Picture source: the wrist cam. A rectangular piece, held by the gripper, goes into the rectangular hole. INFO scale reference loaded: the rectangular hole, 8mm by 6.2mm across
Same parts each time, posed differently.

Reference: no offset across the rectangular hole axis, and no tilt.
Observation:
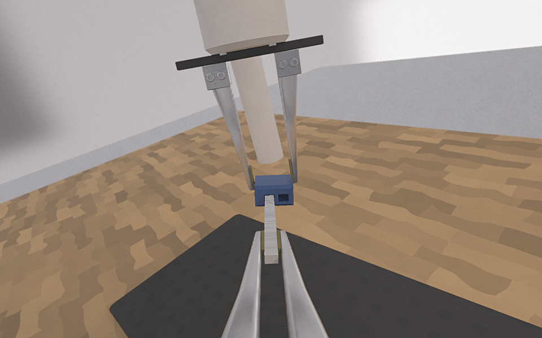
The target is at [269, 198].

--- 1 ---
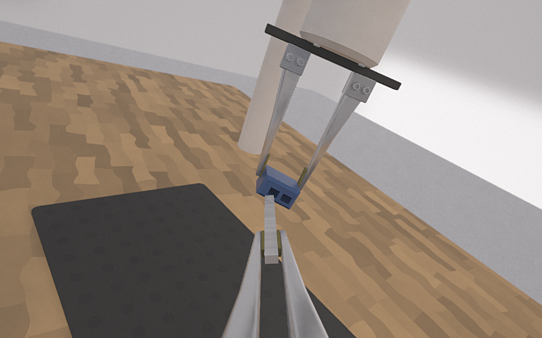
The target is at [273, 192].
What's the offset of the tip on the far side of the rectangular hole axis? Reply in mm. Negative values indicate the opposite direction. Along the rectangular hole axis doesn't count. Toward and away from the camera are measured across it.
4

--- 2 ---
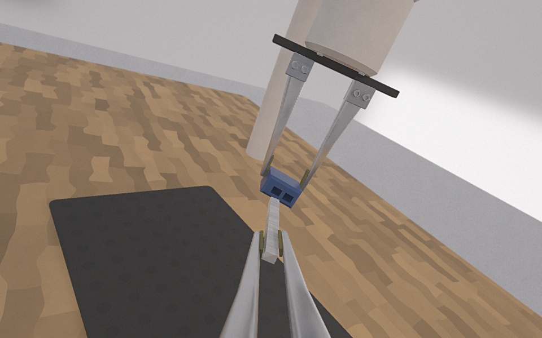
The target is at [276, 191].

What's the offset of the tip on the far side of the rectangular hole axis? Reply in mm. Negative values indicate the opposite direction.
3

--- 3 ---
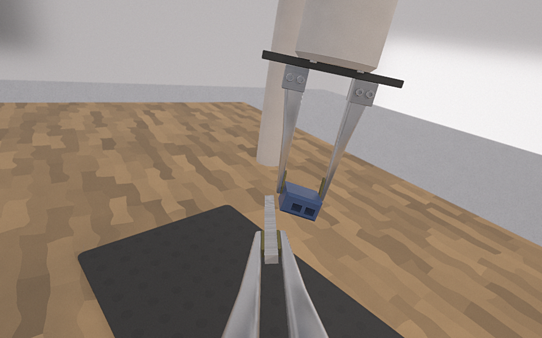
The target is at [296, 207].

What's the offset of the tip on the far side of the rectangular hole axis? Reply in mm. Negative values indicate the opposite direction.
-12

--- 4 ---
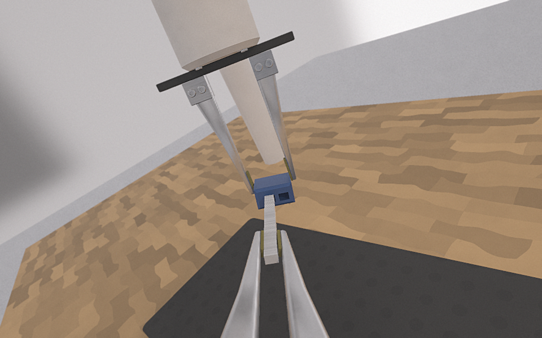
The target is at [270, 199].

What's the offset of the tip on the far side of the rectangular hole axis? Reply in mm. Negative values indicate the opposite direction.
-2

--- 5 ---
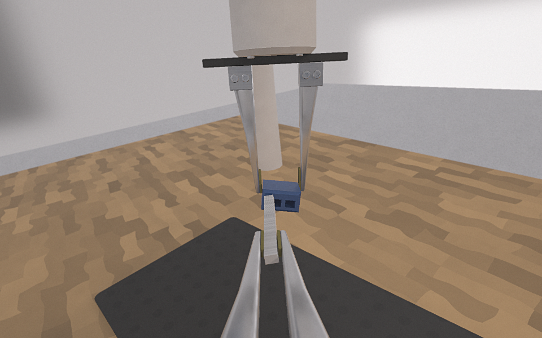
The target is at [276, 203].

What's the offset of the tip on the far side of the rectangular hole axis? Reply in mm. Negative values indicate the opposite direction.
-5

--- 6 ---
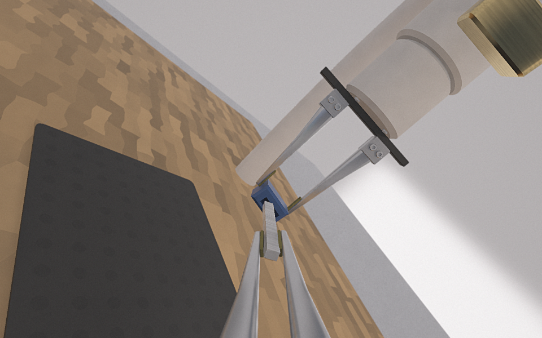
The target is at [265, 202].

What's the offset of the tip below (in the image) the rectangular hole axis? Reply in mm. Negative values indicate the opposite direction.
-1

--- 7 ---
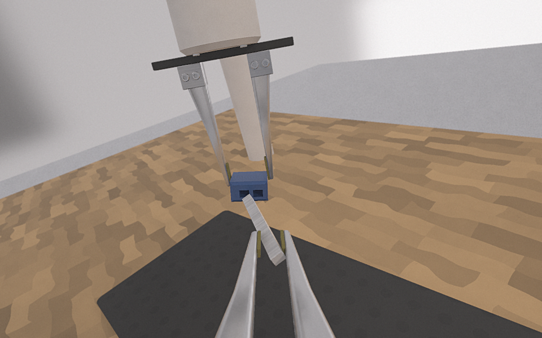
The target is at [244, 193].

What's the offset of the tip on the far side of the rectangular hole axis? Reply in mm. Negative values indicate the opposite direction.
-1
